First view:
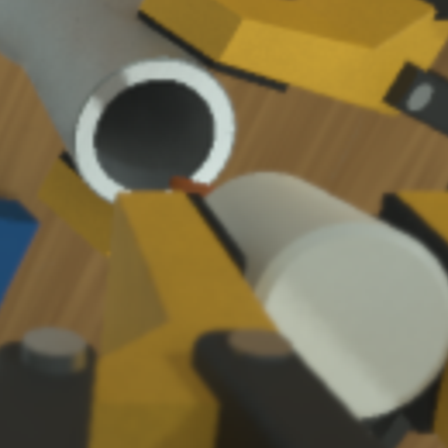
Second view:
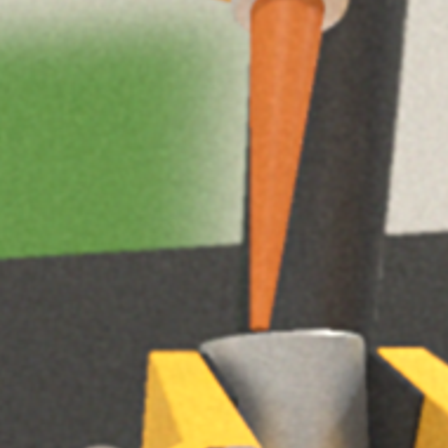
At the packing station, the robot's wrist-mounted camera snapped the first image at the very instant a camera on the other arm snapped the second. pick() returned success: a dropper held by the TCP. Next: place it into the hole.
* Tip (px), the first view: (176, 183)
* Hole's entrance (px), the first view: (154, 136)
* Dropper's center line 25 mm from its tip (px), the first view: (211, 210)
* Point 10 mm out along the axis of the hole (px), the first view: (172, 161)
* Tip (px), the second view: (259, 329)
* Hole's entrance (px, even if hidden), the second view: (279, 343)
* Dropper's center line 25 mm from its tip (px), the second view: (273, 171)
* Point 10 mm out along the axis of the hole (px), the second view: (276, 275)
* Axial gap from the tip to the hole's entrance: 1.1 mm
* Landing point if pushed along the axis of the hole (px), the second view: (259, 337)
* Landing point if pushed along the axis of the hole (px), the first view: (174, 180)
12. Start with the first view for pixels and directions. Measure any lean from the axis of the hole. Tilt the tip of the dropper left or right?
Left
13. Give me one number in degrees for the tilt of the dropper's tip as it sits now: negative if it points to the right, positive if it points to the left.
-5°
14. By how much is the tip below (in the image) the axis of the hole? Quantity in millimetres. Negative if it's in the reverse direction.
6.7
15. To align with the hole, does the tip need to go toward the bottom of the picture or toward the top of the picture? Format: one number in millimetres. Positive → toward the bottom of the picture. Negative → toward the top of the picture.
-6.7
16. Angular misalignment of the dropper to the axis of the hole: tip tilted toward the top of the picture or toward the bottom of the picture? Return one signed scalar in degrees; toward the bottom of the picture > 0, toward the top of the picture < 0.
14
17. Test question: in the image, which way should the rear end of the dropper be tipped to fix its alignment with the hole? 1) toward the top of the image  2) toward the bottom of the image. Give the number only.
2
